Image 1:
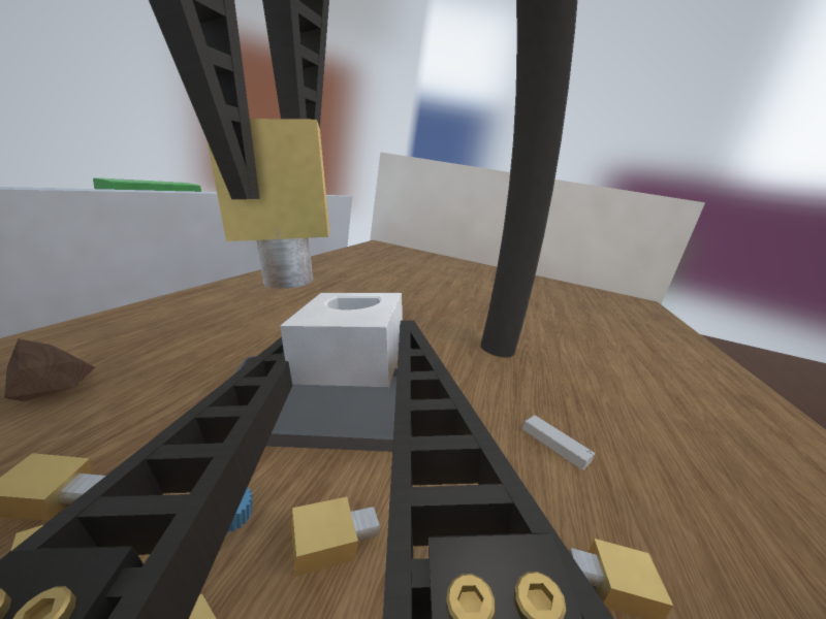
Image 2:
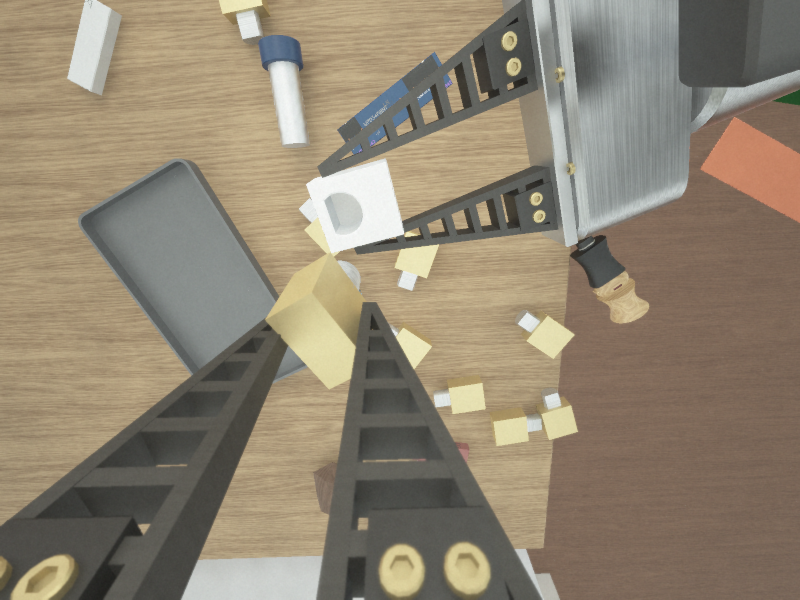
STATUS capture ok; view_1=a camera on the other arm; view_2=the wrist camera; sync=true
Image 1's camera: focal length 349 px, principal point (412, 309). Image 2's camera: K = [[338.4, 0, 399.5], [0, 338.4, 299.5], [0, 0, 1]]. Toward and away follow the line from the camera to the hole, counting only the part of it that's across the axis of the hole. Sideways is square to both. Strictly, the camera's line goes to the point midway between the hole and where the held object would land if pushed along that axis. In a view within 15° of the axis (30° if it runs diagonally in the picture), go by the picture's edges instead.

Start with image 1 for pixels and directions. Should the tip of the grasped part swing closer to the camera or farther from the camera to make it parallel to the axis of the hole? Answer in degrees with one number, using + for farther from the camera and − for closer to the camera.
0
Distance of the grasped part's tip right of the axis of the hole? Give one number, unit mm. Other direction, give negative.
-20
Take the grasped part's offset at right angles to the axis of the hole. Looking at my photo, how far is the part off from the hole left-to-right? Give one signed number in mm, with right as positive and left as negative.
-20 mm
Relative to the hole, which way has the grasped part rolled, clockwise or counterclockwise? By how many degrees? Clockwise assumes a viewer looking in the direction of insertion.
16° counterclockwise
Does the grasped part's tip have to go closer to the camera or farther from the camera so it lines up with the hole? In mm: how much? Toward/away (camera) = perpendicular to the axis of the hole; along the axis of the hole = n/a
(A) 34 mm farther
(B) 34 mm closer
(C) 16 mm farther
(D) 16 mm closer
D
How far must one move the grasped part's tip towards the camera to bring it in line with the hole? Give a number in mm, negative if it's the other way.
16
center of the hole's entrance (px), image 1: (353, 300)
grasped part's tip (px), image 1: (289, 282)
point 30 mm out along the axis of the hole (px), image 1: (345, 201)
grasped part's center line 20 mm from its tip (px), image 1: (280, 222)
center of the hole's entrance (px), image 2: (341, 214)
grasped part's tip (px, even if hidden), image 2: (341, 278)
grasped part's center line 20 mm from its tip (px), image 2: (334, 300)
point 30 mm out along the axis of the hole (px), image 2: (329, 237)
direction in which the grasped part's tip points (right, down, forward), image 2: [-0.03, -0.46, 0.89]
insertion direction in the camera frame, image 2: [-0.03, -0.46, 0.89]
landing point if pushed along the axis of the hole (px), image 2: (342, 274)
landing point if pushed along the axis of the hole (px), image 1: (290, 293)
